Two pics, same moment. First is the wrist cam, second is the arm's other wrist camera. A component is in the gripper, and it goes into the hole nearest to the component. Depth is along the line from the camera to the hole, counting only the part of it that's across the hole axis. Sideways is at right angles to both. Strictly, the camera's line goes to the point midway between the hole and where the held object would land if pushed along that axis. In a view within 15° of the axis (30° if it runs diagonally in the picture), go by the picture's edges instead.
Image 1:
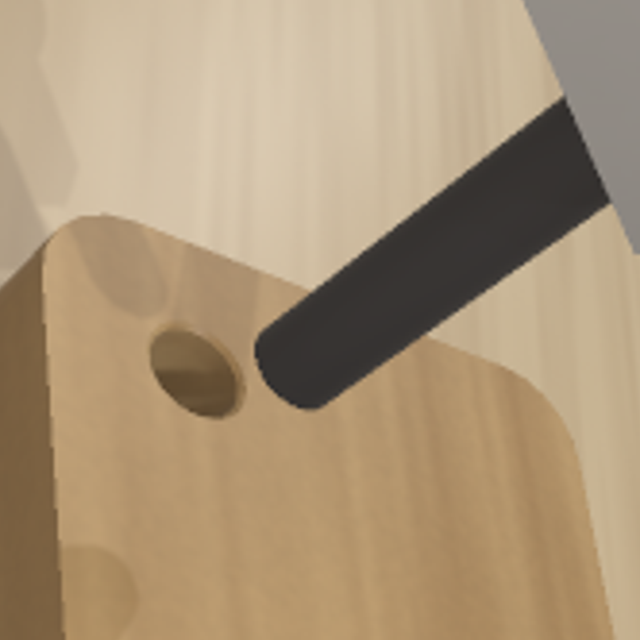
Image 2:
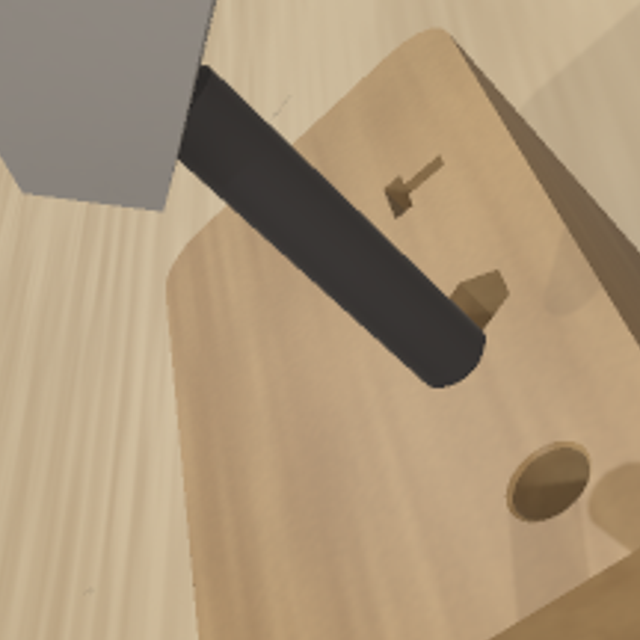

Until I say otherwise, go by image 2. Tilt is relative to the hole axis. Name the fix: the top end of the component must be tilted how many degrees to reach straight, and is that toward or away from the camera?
2 degrees toward the camera

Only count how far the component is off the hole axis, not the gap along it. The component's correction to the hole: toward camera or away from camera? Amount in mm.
Toward camera, 4.4 mm.

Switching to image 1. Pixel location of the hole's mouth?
(197, 370)

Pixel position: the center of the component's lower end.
(288, 372)

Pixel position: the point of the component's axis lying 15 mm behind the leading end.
(496, 217)

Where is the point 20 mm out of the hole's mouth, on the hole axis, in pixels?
(441, 159)

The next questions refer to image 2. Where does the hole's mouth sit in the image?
(547, 481)

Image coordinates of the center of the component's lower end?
(458, 361)

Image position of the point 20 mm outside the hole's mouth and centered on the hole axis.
(337, 289)

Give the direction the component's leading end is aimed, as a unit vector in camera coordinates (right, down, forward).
[0.74, 0.52, 0.44]

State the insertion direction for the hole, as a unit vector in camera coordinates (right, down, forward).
[0.73, 0.50, 0.47]

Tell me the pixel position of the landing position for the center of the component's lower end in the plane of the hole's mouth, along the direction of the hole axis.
(531, 430)

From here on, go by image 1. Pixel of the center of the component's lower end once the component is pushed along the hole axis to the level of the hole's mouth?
(199, 445)

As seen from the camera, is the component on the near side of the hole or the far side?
near

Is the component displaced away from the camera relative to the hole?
No
